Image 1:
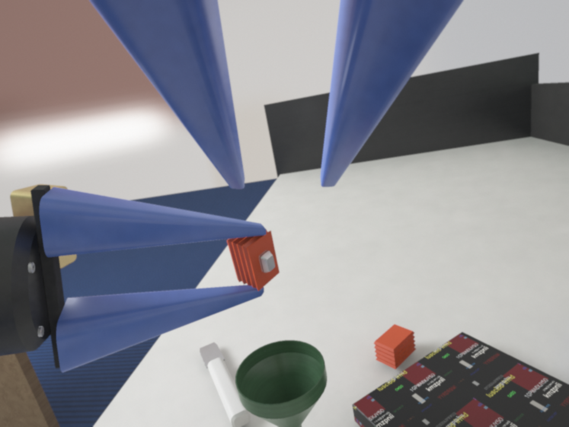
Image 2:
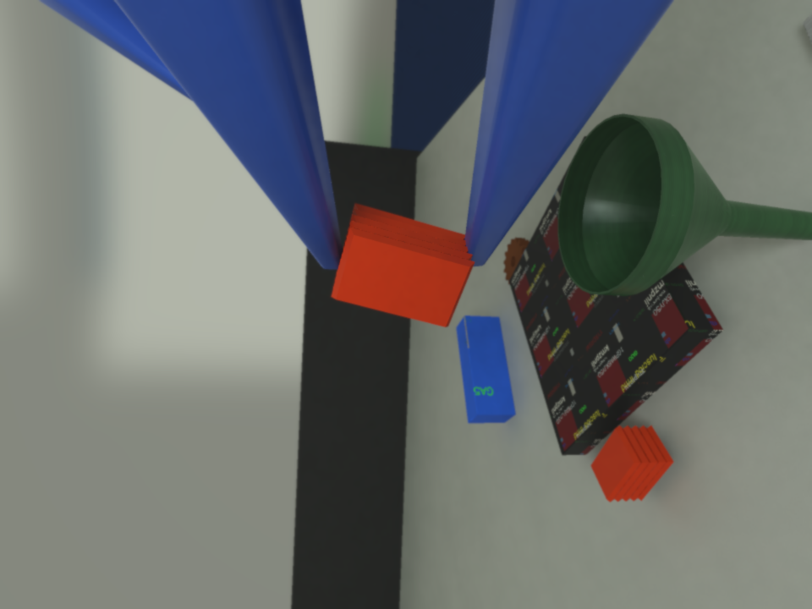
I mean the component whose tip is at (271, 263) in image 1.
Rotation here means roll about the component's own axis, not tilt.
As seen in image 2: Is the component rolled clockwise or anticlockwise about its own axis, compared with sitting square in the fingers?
Clockwise
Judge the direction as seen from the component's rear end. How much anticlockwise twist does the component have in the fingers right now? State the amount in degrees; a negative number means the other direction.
-18
